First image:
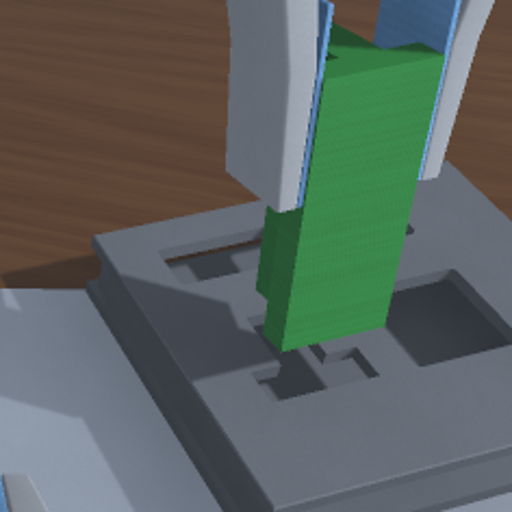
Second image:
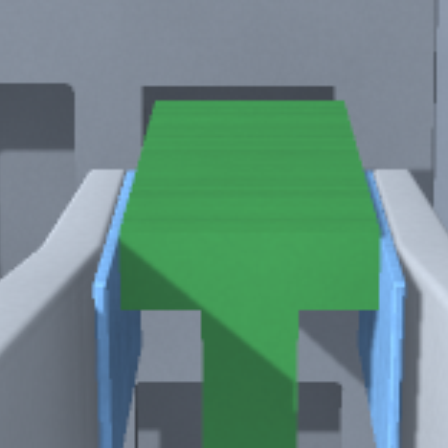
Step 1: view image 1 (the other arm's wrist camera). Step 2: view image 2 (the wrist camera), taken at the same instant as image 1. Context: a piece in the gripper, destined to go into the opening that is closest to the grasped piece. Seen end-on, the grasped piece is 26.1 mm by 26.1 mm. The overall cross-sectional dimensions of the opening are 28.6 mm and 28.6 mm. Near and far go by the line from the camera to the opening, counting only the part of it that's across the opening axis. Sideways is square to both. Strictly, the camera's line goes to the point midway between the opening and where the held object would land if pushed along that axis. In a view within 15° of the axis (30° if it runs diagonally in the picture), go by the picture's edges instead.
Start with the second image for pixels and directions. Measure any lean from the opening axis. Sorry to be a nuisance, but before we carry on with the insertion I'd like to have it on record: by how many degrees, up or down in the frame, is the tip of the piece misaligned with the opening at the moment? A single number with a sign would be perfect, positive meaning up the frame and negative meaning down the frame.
+10°
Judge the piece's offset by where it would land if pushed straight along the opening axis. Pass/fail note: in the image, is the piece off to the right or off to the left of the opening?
Off to the right
